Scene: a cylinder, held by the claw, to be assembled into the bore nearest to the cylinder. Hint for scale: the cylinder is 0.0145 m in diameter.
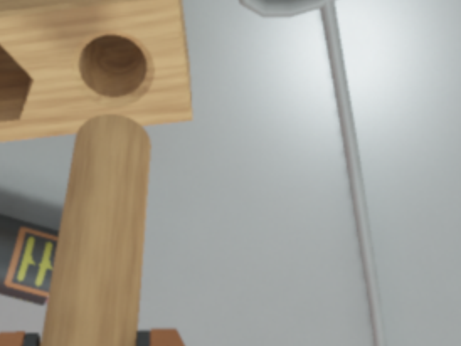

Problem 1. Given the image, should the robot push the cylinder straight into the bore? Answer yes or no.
No. Tilt the cylinder's tail end 8° nearer to the camera, pivoting on its tip. Shift the cylinder 1.6 mm to the left and 1.3 mm nearer to the camera. Then push it straight in.
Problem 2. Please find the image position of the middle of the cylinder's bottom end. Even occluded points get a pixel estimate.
(113, 138)
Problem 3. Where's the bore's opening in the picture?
(112, 70)
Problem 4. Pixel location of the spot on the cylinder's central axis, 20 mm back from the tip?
(105, 210)
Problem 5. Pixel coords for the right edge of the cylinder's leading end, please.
(141, 141)
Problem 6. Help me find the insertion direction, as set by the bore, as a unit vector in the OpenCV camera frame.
[0.00, -0.65, 0.76]
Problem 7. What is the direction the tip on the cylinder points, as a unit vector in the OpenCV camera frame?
[0.03, -0.74, 0.67]
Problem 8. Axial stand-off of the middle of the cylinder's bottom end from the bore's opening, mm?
25.1 mm
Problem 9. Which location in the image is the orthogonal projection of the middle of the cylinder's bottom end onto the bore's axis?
(106, 131)
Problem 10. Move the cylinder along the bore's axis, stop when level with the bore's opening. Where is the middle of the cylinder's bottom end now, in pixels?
(119, 76)
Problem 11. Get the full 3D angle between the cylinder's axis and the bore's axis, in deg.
8°
